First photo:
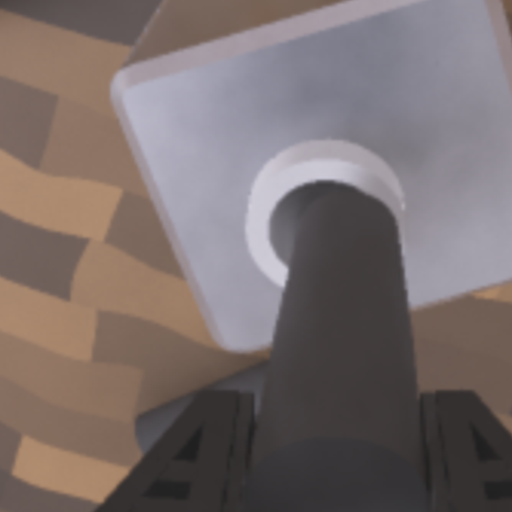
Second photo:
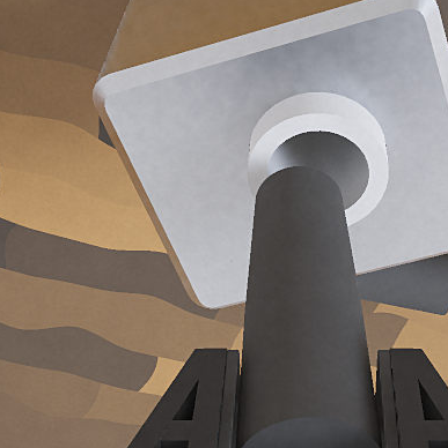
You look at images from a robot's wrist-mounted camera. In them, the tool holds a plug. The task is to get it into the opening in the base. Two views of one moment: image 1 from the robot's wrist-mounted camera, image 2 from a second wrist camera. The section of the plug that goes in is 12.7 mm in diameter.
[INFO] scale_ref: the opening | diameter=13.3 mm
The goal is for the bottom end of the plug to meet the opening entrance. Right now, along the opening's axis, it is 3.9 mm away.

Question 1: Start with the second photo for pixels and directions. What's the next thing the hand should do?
Shift the plug 2.4 mm to the right and 1.7 mm toward the viewer. Then push it straight in.
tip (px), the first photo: [348, 235]
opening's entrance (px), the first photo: [326, 231]
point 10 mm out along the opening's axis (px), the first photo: [325, 276]
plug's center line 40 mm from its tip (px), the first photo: [336, 484]
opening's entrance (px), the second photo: [317, 175]
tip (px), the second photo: [298, 202]
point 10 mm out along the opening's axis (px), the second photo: [318, 220]
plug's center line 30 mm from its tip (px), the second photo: [305, 372]
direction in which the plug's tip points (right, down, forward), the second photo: [-0.03, -0.54, 0.84]
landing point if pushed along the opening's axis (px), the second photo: [299, 186]
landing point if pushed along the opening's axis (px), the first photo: [347, 218]
